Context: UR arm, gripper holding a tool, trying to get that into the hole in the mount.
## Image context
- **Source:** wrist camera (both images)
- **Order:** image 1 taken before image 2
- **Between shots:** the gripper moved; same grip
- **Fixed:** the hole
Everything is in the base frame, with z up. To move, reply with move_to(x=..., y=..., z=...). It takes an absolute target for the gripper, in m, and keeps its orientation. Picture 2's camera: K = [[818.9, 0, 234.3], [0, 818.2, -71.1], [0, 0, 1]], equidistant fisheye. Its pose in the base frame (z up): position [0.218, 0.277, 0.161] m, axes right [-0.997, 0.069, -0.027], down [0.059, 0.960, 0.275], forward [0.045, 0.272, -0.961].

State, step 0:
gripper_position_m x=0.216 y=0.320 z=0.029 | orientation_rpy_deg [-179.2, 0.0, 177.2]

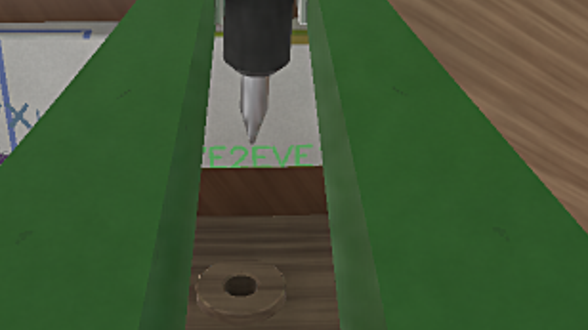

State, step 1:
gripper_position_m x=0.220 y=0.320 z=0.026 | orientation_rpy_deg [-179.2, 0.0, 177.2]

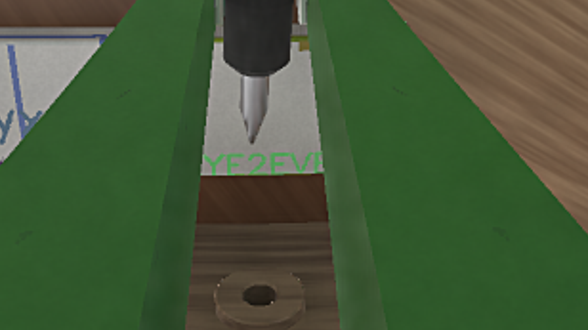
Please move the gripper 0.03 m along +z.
move_to(x=0.220, y=0.320, z=0.056)
